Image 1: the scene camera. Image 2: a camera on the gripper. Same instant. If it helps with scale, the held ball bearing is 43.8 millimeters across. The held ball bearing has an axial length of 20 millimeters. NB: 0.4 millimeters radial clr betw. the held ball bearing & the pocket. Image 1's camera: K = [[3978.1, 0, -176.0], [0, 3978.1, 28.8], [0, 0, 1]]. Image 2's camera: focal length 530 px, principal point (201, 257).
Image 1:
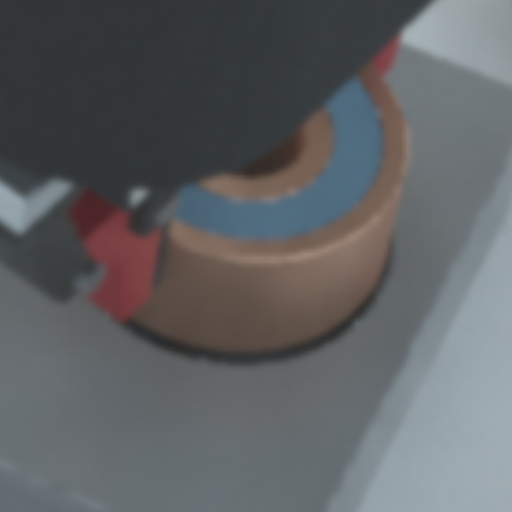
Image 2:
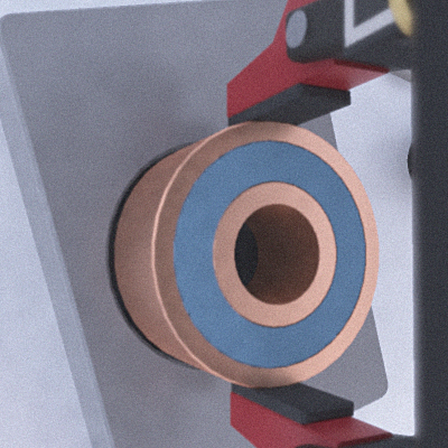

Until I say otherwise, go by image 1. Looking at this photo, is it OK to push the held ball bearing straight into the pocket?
Yes. It's lined up and straight, so push it straight in.
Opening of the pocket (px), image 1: (226, 229)
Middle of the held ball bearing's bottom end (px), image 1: (227, 221)
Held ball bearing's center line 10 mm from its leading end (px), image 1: (236, 176)
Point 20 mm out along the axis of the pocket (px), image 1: (243, 138)
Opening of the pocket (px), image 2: (218, 255)
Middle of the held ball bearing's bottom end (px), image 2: (222, 255)
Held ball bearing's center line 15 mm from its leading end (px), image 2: (262, 254)
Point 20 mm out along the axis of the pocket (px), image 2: (273, 253)
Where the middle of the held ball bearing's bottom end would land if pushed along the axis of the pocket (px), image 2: (218, 255)
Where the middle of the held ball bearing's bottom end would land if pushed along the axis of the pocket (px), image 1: (226, 229)

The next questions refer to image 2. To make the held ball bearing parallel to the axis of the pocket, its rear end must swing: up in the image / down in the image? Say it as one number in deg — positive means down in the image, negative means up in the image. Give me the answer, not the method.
0
